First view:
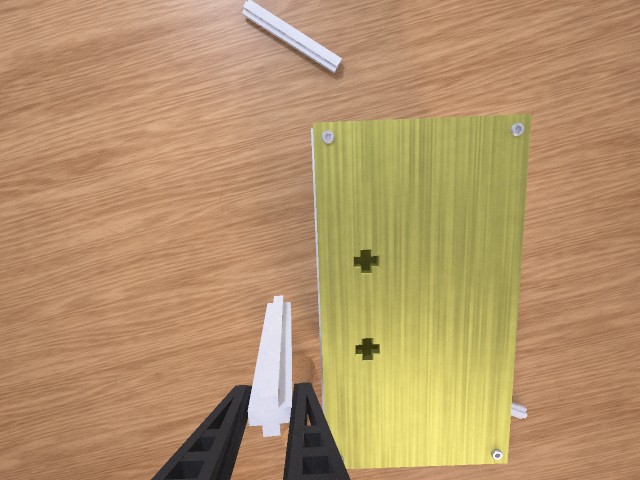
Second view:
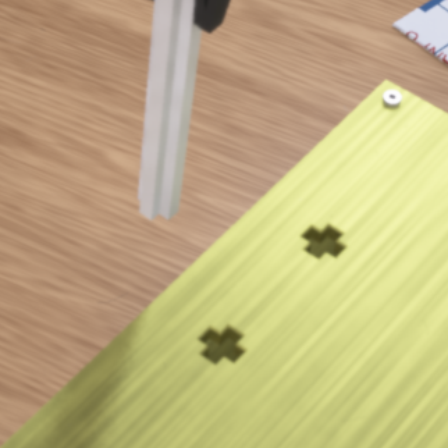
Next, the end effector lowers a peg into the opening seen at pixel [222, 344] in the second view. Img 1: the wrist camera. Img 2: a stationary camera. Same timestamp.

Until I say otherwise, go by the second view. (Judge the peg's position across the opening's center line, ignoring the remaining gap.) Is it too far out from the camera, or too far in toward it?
Too far out from the camera, 39.3 mm.
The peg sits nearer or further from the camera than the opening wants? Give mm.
Further, 39.3 mm.
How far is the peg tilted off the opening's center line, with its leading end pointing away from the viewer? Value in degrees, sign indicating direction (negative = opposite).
2
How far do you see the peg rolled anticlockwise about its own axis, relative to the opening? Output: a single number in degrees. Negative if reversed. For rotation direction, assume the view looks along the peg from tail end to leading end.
0
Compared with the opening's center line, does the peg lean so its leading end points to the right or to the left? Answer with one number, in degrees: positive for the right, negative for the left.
-5
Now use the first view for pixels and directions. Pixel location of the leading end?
[279, 306]
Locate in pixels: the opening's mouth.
[367, 349]
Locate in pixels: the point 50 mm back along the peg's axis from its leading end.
[274, 369]
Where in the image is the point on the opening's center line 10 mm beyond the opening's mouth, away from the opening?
[371, 362]
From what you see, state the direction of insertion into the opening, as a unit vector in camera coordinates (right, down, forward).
[0.00, -0.18, 0.98]
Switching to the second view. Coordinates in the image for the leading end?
[158, 205]
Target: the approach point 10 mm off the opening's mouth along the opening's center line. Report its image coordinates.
[223, 317]
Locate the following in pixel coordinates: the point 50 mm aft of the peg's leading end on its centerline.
[174, 45]
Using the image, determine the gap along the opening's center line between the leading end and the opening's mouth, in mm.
1.5 mm
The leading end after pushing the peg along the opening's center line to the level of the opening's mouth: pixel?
[158, 209]
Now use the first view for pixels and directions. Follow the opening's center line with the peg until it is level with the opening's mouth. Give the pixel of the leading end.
[279, 305]
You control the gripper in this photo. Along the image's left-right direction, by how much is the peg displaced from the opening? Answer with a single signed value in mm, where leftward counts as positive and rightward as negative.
+36.3 mm
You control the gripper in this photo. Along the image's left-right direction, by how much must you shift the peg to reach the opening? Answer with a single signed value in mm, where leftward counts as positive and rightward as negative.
-36.3 mm
